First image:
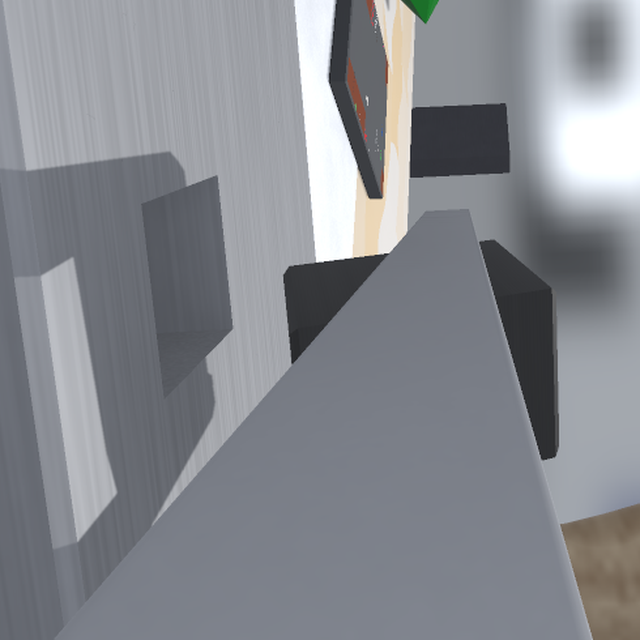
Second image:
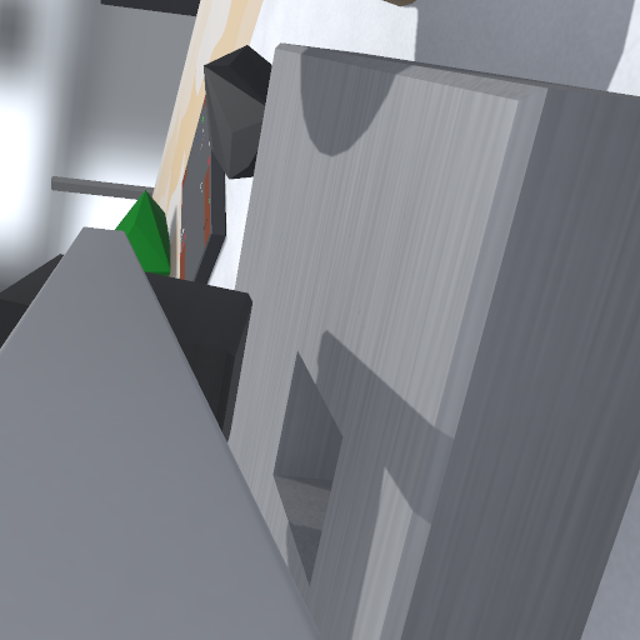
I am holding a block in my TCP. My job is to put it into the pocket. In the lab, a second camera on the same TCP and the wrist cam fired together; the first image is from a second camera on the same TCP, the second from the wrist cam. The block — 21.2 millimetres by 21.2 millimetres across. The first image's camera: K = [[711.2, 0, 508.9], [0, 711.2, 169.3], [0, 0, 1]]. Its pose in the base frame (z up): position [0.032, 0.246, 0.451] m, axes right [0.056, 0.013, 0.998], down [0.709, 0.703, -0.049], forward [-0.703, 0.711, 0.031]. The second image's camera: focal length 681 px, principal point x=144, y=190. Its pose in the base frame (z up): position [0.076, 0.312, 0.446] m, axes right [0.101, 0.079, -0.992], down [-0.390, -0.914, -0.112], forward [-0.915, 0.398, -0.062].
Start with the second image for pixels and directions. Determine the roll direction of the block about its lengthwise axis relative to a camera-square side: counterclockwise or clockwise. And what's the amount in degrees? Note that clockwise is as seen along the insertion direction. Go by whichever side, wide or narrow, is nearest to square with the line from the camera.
clockwise, 26°

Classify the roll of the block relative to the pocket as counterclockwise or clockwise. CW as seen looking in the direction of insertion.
counterclockwise

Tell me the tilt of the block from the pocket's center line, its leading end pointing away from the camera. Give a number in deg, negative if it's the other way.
-15

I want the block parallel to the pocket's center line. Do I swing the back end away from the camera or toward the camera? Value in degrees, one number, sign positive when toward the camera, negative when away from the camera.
15

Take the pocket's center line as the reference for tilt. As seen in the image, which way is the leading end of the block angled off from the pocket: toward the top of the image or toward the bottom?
bottom

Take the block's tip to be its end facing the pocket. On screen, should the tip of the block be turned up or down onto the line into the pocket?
up

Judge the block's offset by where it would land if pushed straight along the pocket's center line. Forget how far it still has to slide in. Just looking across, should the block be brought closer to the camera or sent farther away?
farther away

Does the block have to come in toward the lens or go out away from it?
out
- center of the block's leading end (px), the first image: x=293, y=380
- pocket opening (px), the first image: x=193, y=275
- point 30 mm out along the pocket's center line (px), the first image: x=438, y=262
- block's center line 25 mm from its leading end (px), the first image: x=496, y=343
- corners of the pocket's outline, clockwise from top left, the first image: x=141, y=203, x=217, y=174, x=233, y=328, x=164, y=399
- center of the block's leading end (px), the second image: x=232, y=399
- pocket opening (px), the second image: x=303, y=458
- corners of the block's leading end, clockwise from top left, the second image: x=252, y=302, x=230, y=432, x=208, y=515, x=235, y=357
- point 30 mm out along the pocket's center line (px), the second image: x=87, y=439
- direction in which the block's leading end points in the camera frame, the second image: [0.96, 0.17, -0.22]
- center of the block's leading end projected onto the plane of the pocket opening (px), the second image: x=332, y=408
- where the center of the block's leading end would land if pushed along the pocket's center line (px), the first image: x=183, y=386

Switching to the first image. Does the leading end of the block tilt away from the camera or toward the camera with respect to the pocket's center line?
toward

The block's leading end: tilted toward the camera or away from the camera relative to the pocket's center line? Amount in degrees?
toward, 16°

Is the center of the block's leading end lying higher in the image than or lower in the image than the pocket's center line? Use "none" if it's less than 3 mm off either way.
lower
